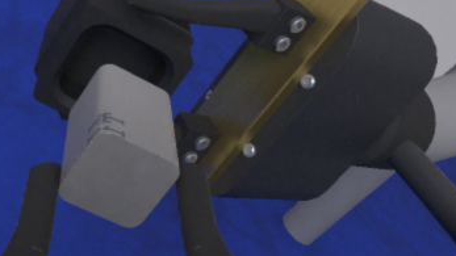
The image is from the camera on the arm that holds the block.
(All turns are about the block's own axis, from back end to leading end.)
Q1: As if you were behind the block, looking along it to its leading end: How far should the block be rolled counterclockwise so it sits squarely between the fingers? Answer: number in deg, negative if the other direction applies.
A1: +30
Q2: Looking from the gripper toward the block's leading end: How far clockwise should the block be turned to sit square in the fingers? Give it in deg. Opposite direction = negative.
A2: -30
